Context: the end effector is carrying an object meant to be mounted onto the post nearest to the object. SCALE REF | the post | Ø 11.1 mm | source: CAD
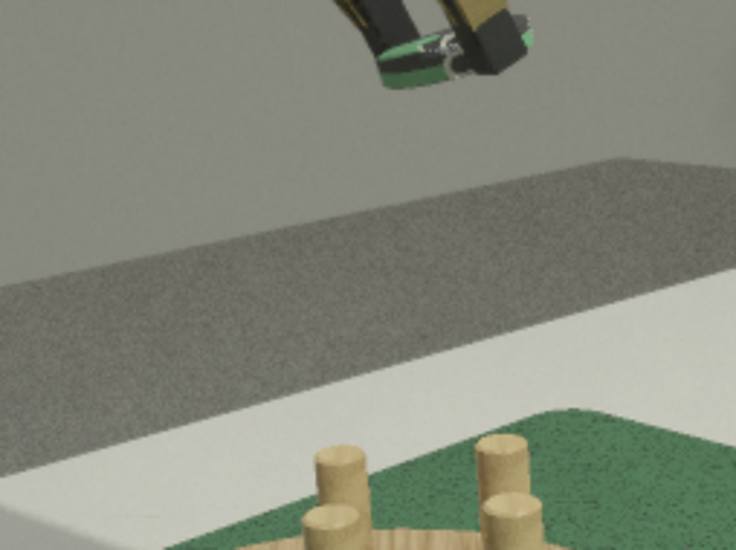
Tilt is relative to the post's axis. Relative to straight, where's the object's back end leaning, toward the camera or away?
It's leaning toward the camera.
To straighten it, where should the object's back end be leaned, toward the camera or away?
It should be leaned away from the camera.
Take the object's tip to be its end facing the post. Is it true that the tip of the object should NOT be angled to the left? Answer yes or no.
no
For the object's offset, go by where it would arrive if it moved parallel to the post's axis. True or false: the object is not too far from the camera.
False
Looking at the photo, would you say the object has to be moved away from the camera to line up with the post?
No
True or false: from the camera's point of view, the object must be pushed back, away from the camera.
False
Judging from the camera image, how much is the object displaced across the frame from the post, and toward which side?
5 mm toward the left
